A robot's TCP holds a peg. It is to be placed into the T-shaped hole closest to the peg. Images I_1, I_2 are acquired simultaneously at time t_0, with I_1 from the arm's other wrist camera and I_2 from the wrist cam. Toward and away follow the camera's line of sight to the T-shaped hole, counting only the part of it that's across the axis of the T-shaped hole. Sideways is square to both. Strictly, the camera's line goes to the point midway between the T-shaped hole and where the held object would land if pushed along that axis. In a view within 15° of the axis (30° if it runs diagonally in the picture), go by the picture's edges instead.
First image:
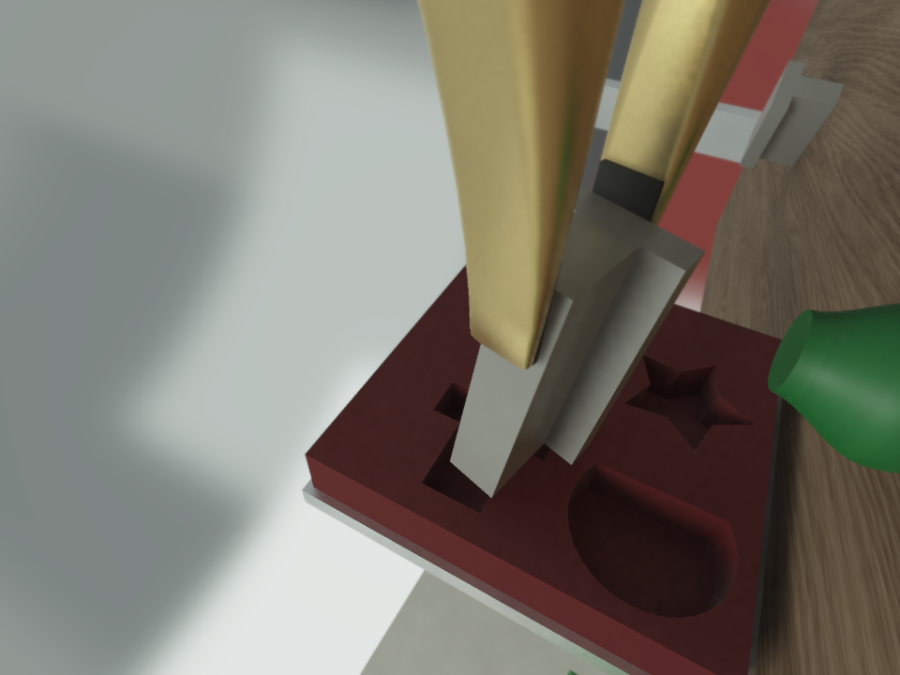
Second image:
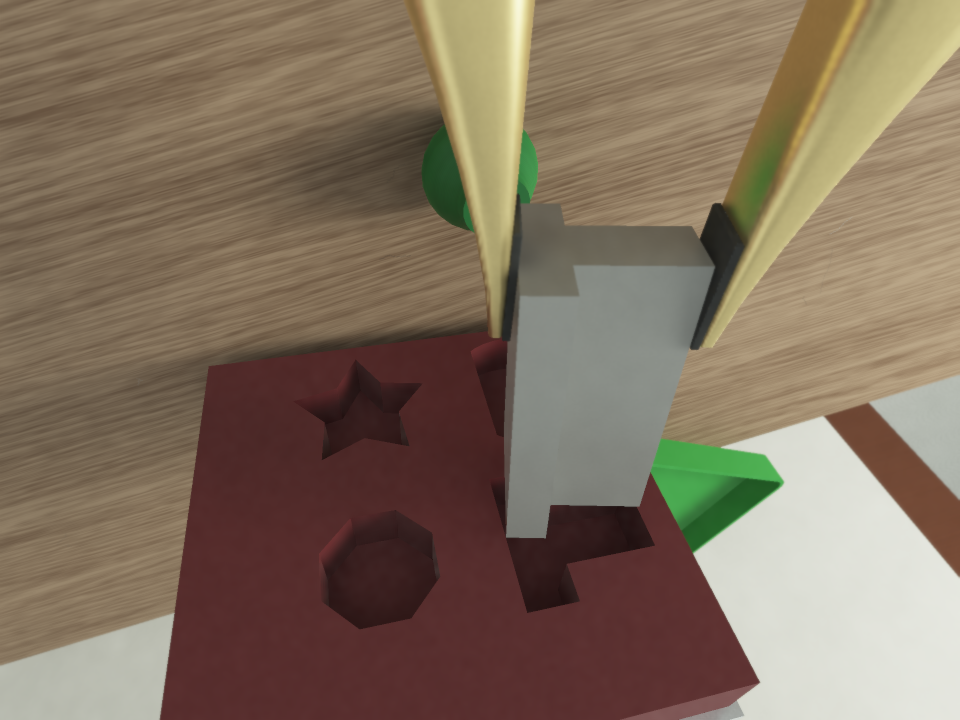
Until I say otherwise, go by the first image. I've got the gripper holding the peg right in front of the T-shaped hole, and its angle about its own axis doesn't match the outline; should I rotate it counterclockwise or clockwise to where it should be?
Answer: Rotate it 14° counterclockwise.
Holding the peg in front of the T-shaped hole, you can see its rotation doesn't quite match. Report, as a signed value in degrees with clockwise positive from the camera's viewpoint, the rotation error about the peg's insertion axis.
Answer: +14 degrees
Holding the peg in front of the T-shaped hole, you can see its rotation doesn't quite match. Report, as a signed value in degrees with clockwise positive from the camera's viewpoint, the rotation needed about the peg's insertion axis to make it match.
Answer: -14 degrees
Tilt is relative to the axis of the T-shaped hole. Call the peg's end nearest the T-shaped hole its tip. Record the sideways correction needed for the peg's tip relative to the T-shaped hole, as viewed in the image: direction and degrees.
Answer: Right, 5°
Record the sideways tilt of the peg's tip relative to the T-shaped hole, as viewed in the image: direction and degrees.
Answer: Left, 5°
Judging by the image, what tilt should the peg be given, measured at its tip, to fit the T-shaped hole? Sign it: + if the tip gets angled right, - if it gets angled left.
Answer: 5°
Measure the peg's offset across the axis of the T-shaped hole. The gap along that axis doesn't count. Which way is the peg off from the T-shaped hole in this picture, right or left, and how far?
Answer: Right, 8.6 mm
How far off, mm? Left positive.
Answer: -8.6 mm
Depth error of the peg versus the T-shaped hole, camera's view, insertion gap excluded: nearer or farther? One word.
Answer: nearer
